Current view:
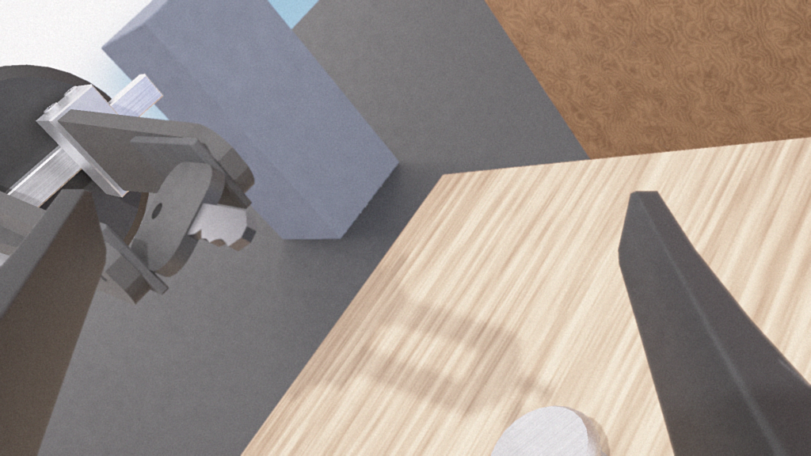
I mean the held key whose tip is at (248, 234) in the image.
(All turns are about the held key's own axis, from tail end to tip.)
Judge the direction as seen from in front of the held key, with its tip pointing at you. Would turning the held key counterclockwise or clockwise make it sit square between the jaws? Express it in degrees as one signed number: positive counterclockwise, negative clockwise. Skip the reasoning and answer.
-19
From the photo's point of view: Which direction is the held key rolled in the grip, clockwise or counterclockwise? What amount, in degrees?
Counterclockwise, 19 degrees
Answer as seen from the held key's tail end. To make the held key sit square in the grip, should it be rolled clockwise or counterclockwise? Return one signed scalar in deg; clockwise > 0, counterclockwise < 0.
-19
